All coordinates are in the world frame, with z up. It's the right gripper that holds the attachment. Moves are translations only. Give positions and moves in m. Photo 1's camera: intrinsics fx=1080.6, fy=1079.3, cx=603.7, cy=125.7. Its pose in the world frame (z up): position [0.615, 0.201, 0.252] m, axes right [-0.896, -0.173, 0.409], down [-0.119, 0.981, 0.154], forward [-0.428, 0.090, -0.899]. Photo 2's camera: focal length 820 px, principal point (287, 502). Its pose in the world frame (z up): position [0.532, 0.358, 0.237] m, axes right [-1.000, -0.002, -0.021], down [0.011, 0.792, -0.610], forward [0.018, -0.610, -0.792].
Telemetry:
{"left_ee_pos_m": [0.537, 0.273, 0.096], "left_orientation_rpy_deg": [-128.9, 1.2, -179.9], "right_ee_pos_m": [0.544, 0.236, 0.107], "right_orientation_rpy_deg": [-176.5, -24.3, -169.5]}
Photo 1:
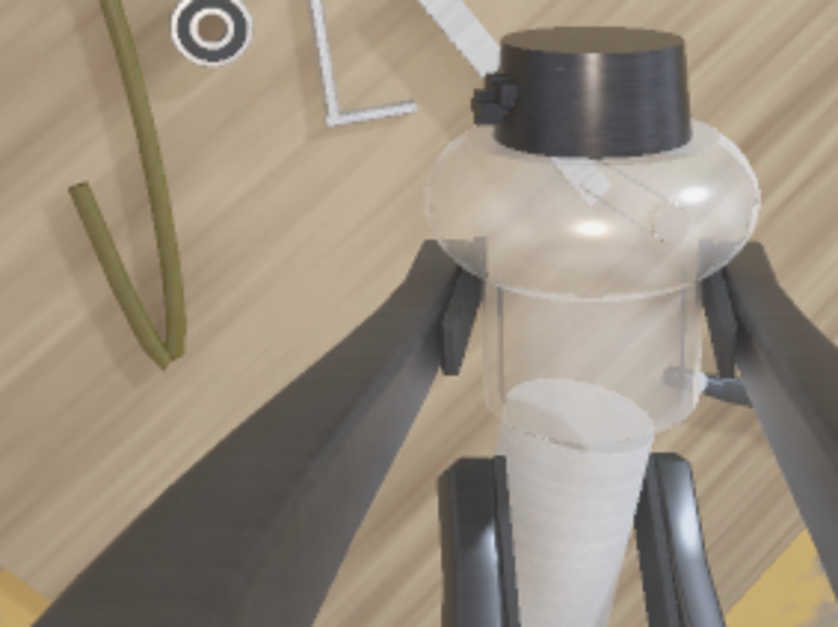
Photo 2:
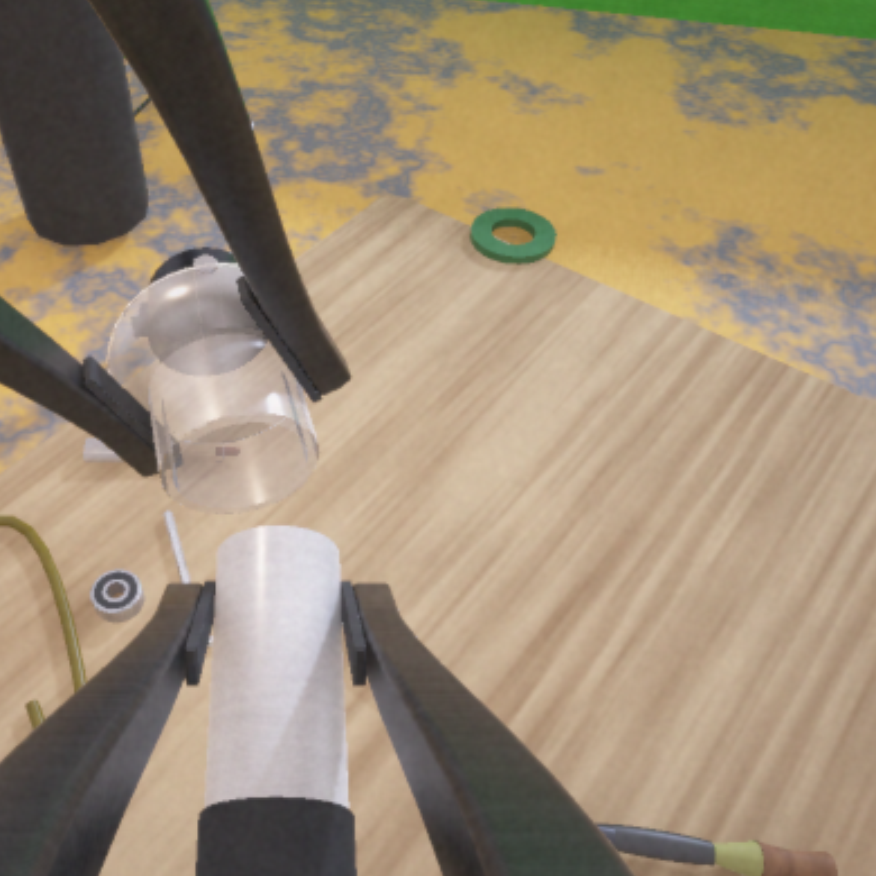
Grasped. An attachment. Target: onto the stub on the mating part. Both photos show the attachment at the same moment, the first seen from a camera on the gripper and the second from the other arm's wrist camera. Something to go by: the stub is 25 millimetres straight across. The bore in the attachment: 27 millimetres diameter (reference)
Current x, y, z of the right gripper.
[0.544, 0.236, 0.107]
